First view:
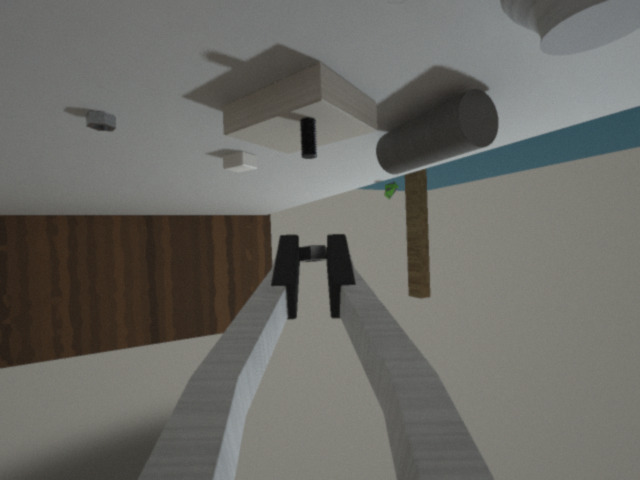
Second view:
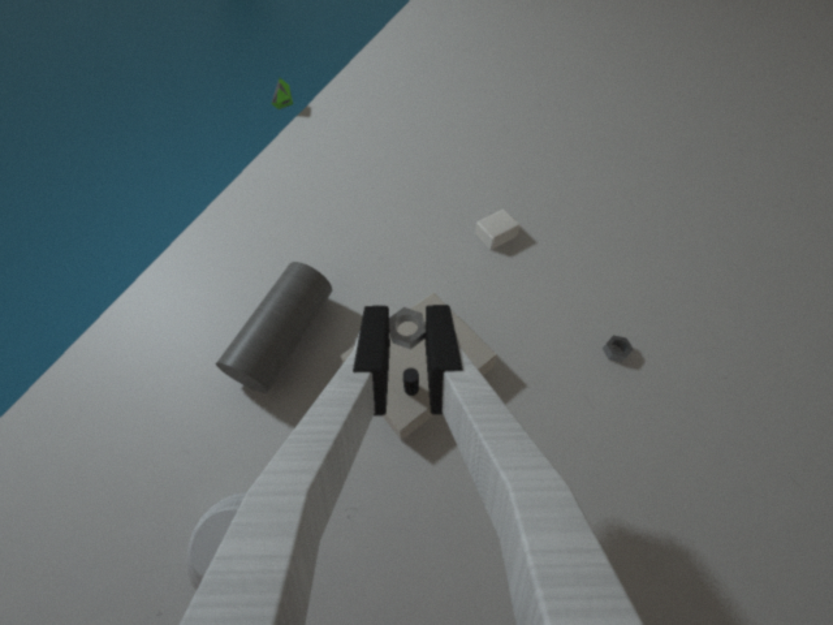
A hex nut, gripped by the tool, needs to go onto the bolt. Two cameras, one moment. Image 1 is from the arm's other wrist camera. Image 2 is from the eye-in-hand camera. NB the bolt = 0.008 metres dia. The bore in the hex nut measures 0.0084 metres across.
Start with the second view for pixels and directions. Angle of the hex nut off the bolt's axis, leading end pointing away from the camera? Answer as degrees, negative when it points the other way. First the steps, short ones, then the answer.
If it were straight, the hex nut would be seen about 30° from end-on
It's seen about 21° from end-on
Its back end leans 30 - 21 = 9° towards the camera, so its leading end points away from the camera
Answer: 9
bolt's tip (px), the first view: [309, 157]
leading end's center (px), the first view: [312, 246]
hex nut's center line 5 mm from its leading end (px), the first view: [313, 257]
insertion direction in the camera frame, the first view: [-0.04, -1.00, -0.02]
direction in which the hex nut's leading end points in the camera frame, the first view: [-0.08, -0.99, 0.14]
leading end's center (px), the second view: [408, 331]
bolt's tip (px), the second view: [410, 374]
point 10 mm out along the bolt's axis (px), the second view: [410, 365]
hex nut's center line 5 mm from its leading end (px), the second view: [407, 326]
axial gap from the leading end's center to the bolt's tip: 44.0 mm
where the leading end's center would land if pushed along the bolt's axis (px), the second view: [410, 377]
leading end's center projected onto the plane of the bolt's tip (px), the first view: [309, 156]
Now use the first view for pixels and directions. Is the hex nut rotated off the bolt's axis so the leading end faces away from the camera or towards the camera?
away
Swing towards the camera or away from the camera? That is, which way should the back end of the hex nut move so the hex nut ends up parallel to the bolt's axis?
away
